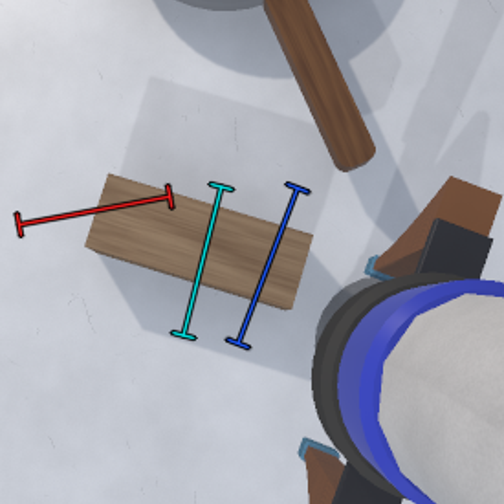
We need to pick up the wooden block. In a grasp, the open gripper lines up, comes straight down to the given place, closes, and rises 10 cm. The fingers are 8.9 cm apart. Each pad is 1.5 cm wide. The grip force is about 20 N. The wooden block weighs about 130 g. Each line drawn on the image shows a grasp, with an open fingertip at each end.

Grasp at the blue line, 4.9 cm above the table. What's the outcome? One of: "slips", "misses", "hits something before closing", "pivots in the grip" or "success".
misses
